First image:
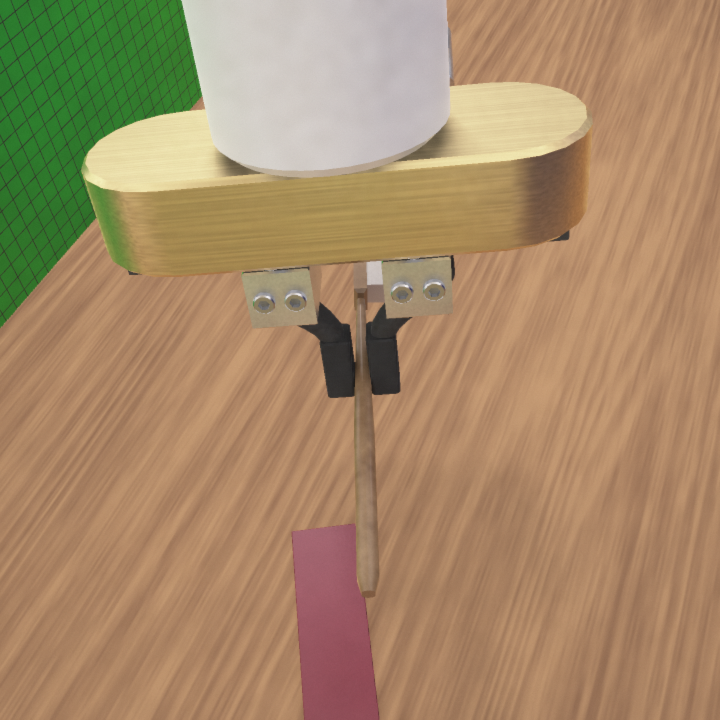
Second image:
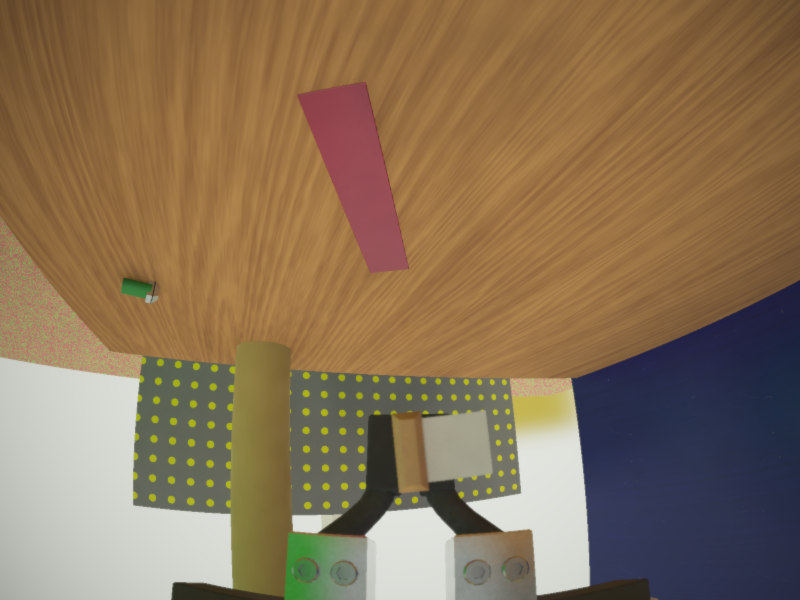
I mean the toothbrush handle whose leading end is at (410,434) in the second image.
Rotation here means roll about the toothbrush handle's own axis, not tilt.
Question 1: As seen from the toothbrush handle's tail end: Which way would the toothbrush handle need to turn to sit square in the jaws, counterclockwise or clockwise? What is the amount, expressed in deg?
clockwise, 5 deg

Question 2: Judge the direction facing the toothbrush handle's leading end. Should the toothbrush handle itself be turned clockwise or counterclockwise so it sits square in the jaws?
counterclockwise

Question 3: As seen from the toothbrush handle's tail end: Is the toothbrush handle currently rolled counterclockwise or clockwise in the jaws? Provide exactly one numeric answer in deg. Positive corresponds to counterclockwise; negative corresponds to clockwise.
5
